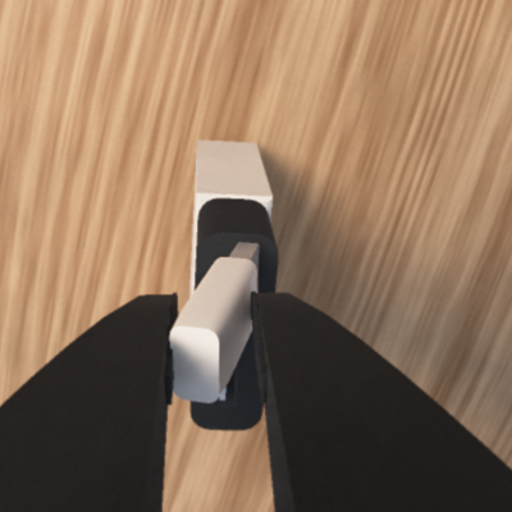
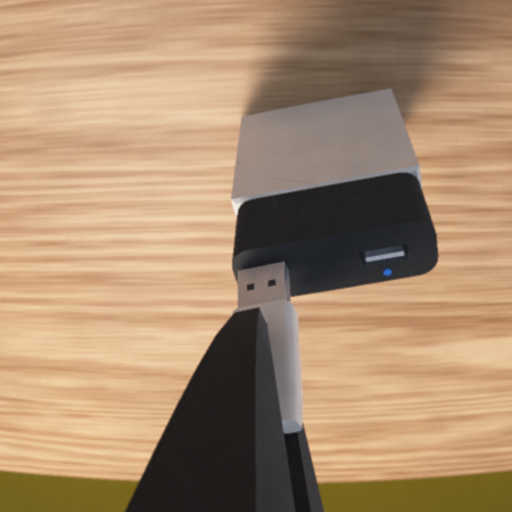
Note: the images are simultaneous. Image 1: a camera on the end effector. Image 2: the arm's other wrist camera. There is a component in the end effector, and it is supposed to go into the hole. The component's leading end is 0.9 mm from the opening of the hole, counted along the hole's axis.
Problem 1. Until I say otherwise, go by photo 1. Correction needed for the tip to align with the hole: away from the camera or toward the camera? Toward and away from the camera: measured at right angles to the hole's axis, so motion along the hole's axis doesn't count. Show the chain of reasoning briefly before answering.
Photo 1: tip at [248, 269], hole at [227, 385]
Photo 2: tip at [263, 270], hole at [385, 255]
Let g be the gap along the axis, d the offset away from photo 1's camera, and s the offset to the right in photo 1
s ≈ 7.2 mm
In photo 1 it looks -24.0 mm out along the axis: 0.56 g + 0.83 d - 0.03 s = -24.0
In photo 2 it looks -2.4 mm out along the axis: 0.63 g - 0.09 d - 0.77 s = -2.4
Solving: g = 0.8 mm, d = -29.2 mm
So: Away

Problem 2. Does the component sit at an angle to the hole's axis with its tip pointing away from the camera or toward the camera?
Away

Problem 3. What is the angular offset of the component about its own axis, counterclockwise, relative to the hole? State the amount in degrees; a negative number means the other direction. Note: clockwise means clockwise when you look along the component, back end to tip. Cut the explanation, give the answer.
+4

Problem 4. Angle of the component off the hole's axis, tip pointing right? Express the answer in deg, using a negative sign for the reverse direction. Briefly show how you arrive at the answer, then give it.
Tip at [248, 269]
30 mm back along its center line: [212, 333]
If it were straight, that would be at [259, 340]
The difference has a component of 46.0 px left
At about 5.77 px/mm, that's 46.0 / 5.77 = 8.0 mm
Its back end leans asin(8.0 / 30) = 15° that way, so its tip points right
So: +15

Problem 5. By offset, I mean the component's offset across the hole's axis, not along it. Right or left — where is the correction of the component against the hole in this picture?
Left

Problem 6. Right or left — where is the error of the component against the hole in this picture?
Right
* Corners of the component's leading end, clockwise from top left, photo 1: [238, 241], [259, 243], [258, 295], [237, 293]
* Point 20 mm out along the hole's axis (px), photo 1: [231, 438]
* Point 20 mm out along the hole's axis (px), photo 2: [396, 311]
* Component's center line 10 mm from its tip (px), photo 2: [264, 305]
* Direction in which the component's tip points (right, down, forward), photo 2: [-0.03, -0.78, 0.62]
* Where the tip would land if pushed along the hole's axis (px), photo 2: [263, 268]
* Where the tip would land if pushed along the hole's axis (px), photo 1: [248, 267]

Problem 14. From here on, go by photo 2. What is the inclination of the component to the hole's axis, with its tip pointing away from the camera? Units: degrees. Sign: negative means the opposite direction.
-16

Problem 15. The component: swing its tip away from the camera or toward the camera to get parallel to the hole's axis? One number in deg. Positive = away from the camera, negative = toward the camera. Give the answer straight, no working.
+16
